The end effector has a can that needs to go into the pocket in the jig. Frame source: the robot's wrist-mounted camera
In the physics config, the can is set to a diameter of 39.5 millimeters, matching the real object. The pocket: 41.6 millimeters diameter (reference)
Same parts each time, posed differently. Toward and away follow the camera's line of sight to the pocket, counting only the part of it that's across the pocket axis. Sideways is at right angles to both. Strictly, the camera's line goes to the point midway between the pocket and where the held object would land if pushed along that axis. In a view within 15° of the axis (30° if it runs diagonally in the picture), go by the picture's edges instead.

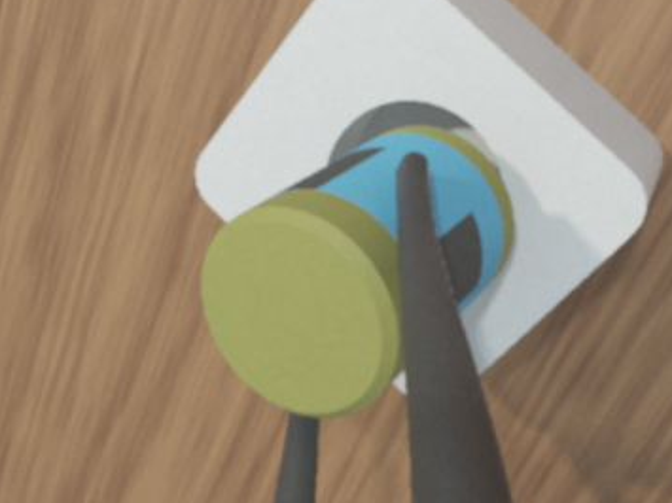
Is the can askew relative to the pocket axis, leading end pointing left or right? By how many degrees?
8 deg right
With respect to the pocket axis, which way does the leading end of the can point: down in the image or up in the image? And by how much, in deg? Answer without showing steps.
5 deg up
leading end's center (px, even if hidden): (430, 212)
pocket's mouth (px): (411, 194)

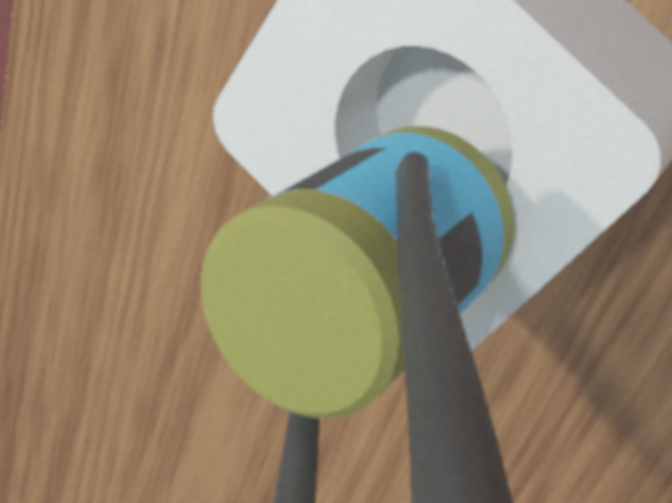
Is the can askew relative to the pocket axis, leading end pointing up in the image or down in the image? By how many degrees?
1 deg down
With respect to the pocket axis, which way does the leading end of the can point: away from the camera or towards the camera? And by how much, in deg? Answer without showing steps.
2 deg away
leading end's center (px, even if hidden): (430, 212)
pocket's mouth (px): (419, 144)

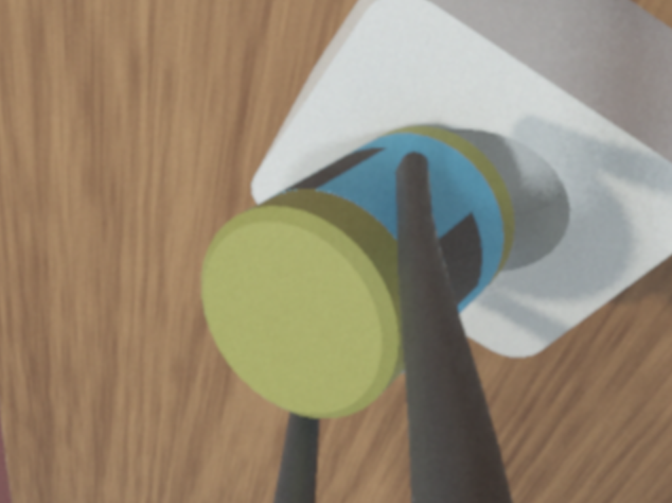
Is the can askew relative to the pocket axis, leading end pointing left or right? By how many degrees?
16 deg right
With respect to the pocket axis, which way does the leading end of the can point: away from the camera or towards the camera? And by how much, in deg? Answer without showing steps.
17 deg away
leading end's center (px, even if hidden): (430, 212)
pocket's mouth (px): (474, 204)

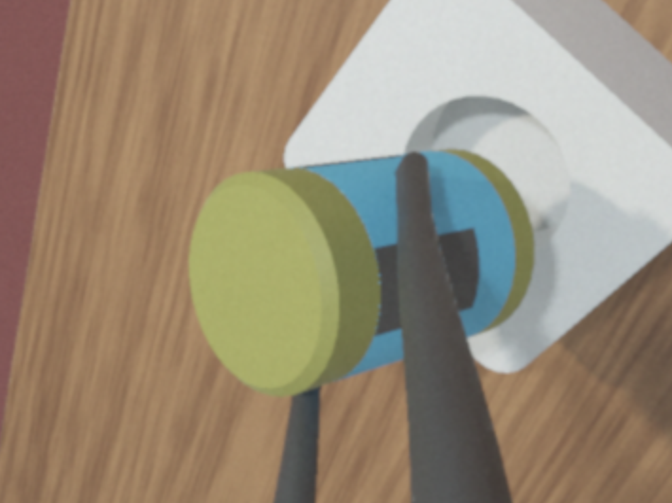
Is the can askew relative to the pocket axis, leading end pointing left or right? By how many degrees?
19 deg right
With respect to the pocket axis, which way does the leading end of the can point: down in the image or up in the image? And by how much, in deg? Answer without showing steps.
9 deg down
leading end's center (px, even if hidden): (462, 241)
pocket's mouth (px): (482, 182)

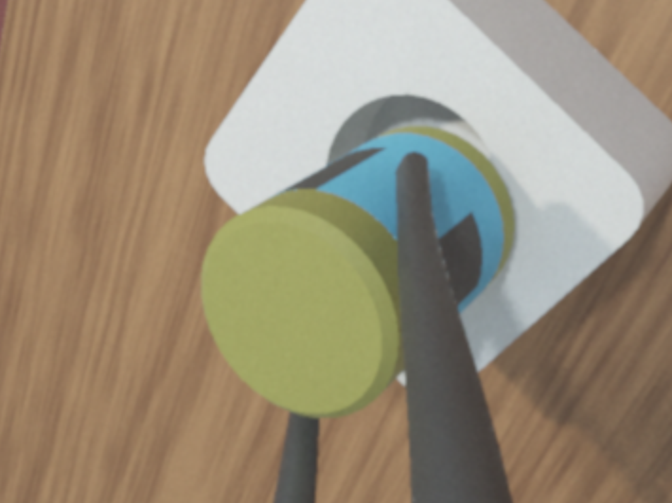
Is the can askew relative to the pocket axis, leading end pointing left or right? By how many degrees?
1 deg right
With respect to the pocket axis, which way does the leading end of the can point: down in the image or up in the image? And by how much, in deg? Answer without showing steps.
2 deg up
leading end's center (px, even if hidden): (430, 212)
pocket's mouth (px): (408, 189)

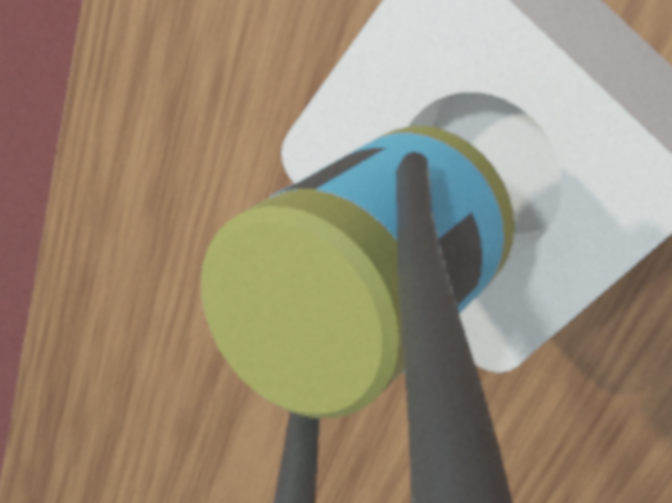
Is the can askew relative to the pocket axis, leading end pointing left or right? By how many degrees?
0 deg
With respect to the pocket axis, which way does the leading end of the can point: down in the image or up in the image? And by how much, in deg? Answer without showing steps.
0 deg
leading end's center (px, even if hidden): (430, 212)
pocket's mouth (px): (475, 178)

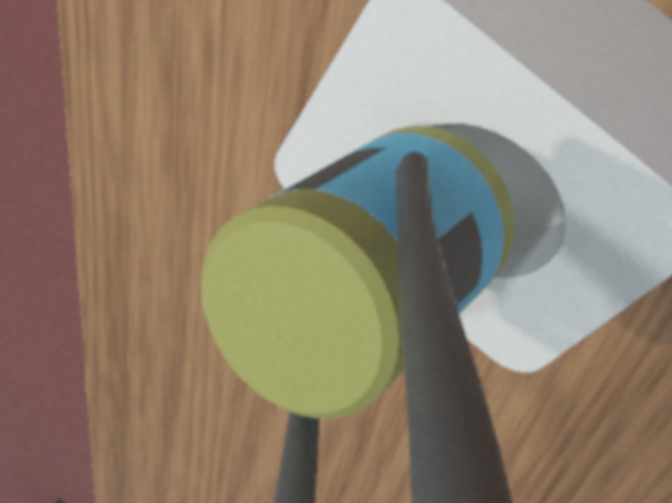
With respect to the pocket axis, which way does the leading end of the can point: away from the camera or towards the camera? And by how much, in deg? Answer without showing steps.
16 deg away
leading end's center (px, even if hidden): (430, 212)
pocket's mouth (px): (475, 204)

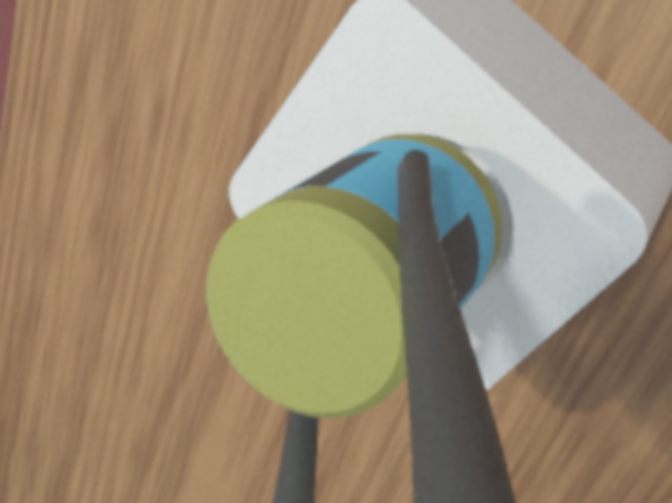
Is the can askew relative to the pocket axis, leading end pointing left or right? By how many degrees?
2 deg left
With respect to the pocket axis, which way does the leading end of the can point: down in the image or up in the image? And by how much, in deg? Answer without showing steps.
5 deg down
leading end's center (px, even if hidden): (416, 220)
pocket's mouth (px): (426, 219)
